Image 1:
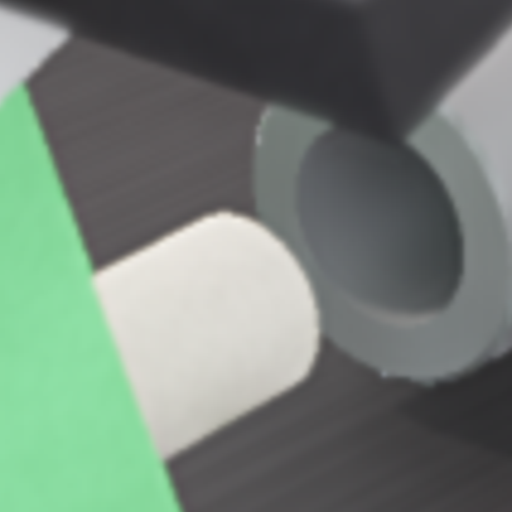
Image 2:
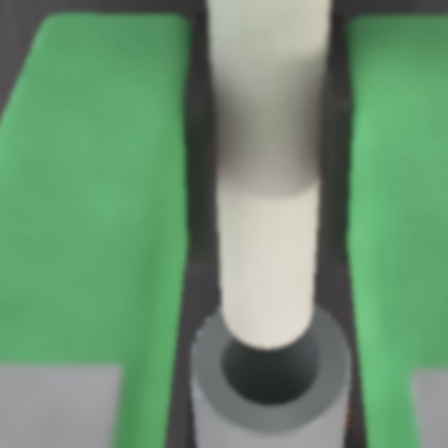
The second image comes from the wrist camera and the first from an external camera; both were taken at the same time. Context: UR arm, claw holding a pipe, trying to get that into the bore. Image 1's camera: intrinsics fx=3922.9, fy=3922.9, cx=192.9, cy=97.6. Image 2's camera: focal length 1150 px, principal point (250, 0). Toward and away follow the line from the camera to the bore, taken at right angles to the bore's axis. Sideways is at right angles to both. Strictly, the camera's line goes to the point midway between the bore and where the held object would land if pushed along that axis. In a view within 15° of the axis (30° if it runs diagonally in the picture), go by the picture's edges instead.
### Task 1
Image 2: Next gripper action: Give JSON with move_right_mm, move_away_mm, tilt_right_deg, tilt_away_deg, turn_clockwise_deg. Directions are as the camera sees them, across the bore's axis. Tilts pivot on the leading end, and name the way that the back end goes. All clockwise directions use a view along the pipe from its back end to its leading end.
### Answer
{"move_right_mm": 0.4, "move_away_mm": 0.0, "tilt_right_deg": 0, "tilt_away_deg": 0, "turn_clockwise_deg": 0}
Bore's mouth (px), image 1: (378, 224)
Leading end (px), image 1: (246, 303)
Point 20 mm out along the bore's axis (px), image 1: (118, 366)
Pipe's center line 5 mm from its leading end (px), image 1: (179, 339)
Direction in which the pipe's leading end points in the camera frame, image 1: [0.67, -0.32, 0.67]
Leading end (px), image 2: (267, 306)
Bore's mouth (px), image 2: (270, 358)
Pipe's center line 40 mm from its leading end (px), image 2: (268, 48)
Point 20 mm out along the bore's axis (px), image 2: (271, 260)
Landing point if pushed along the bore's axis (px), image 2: (266, 358)
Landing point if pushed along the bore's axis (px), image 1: (385, 227)
